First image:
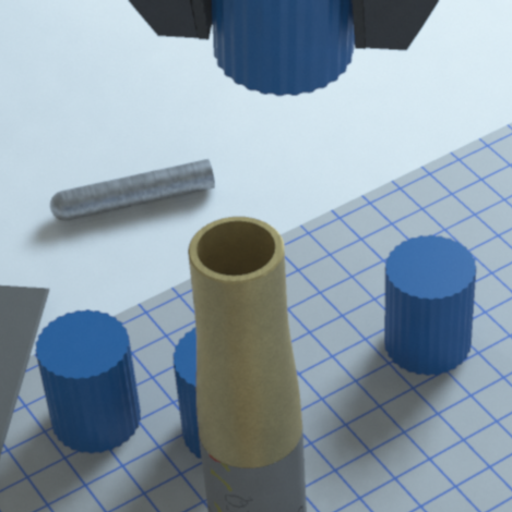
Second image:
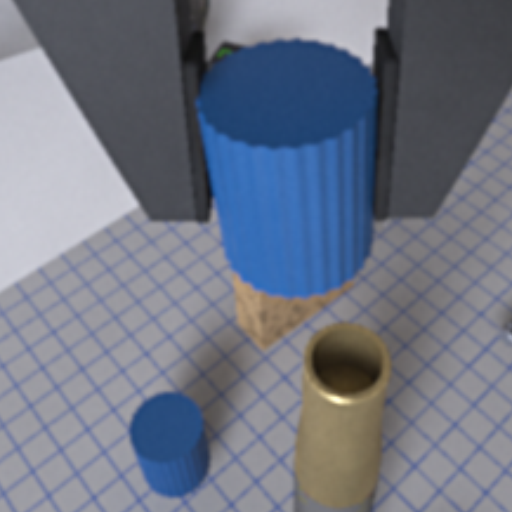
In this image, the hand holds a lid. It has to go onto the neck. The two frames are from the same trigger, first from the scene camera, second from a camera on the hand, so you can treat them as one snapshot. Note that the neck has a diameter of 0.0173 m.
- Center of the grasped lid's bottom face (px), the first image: [283, 48]
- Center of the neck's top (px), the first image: [236, 247]
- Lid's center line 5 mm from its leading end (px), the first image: [283, 24]
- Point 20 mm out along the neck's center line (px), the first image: [229, 163]
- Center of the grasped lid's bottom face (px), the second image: [297, 237]
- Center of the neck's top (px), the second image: [347, 360]
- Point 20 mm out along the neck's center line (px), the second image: [352, 302]
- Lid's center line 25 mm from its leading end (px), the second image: [287, 108]
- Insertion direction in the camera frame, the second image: [0.01, 0.70, 0.71]
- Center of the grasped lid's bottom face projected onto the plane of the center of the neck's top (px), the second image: [297, 375]
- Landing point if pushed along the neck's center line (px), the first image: [292, 240]
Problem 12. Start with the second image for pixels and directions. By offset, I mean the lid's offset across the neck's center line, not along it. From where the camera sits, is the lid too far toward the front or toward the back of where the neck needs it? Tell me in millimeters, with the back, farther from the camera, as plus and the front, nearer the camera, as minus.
-3.9 mm
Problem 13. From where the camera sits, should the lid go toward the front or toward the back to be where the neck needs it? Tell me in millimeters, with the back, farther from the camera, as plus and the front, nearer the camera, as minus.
+3.9 mm
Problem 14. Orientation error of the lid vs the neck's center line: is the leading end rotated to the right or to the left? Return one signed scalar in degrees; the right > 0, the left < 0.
3
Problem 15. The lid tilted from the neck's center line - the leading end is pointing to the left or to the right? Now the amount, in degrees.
Right, 3°
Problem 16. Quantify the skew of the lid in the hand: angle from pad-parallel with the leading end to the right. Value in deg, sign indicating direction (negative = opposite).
3
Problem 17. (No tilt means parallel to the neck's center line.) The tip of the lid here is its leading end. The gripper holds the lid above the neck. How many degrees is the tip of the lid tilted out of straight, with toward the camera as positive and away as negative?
+3°
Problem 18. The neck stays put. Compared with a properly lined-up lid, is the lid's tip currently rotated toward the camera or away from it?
The tip is rotated 3° toward the camera.
